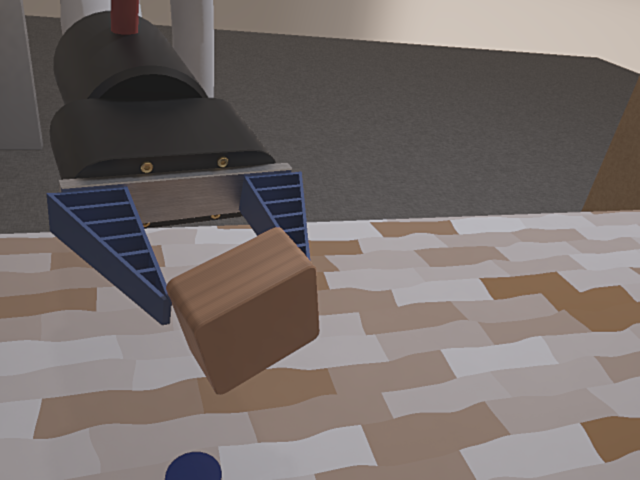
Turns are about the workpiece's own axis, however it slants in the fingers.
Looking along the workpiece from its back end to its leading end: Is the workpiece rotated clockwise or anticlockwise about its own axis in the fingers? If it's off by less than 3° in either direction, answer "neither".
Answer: clockwise
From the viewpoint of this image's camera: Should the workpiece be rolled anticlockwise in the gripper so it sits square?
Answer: no
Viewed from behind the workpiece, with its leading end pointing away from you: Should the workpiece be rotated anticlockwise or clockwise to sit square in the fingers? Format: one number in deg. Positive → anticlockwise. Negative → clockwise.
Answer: 18
